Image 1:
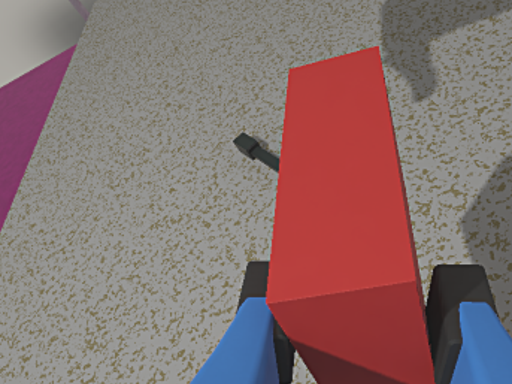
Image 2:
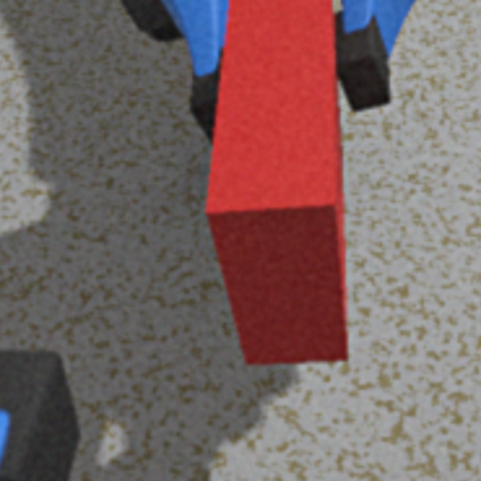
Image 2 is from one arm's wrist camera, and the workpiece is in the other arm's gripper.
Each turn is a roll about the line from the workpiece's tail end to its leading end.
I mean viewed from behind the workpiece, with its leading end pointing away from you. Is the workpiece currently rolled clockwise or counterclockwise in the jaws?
counterclockwise
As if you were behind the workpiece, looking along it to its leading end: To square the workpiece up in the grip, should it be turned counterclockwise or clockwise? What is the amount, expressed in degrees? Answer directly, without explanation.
clockwise, 14.1°
